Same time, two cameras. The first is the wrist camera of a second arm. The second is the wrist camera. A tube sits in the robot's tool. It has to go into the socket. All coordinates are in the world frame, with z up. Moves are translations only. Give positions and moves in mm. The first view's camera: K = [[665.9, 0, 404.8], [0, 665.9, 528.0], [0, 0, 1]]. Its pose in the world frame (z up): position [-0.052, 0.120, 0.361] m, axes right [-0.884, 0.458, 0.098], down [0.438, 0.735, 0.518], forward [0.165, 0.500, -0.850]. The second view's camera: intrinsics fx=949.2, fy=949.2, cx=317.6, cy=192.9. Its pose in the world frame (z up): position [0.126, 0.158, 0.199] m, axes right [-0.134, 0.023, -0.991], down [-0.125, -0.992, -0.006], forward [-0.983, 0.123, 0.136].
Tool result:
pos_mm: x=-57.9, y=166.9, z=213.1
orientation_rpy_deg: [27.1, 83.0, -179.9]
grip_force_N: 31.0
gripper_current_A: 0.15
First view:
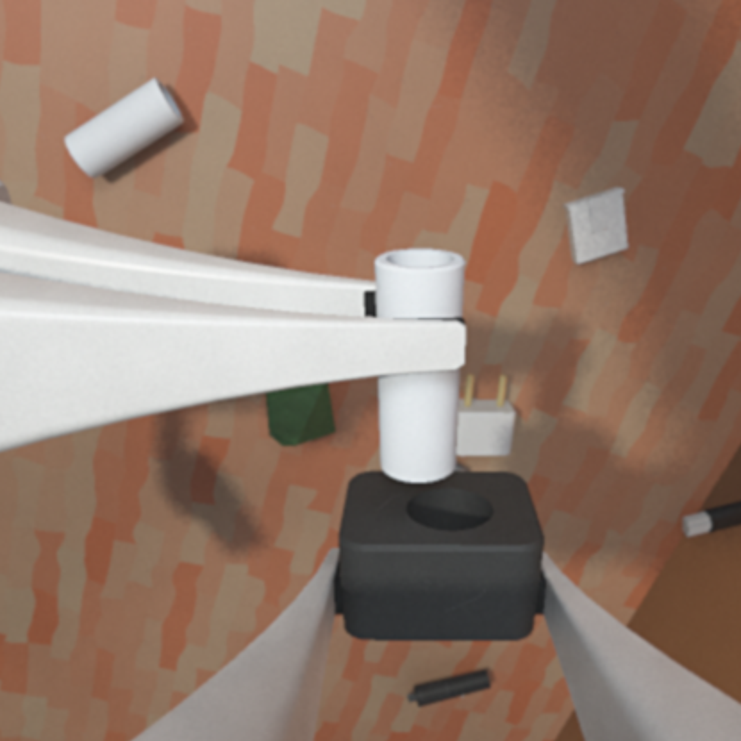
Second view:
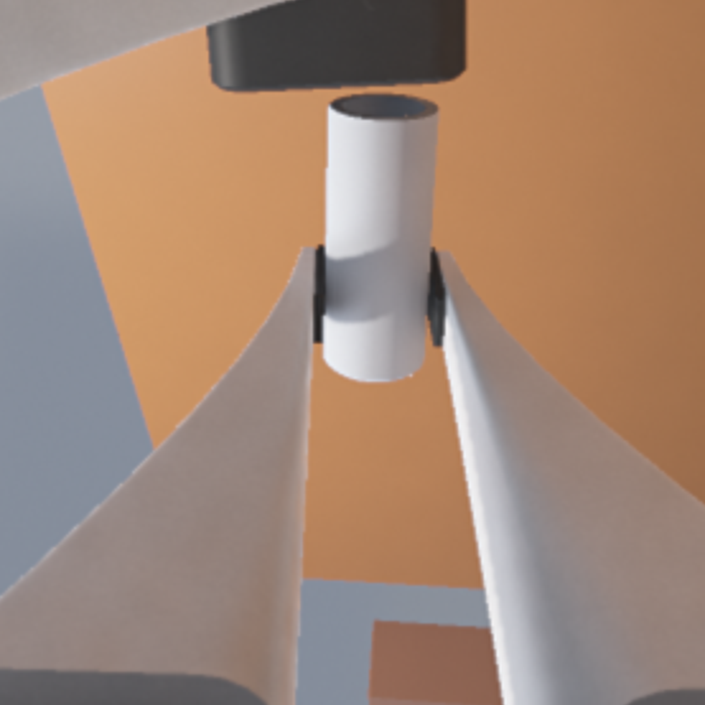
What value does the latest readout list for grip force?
31.0 N
